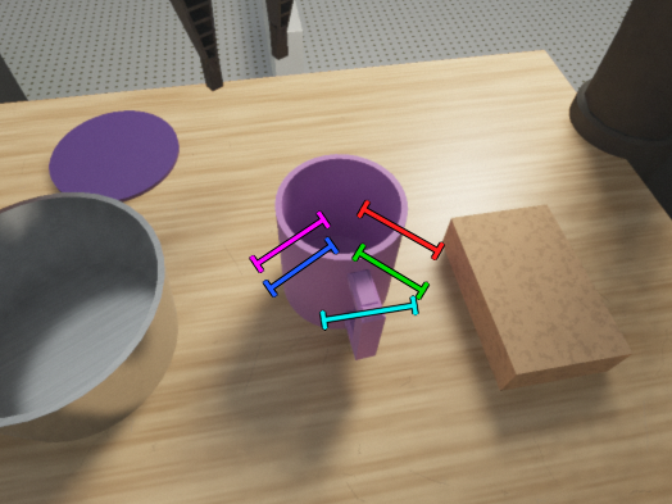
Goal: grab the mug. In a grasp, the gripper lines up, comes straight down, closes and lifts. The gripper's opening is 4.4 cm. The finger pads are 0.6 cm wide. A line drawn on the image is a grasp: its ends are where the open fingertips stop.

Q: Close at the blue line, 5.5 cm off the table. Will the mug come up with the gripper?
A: Yes
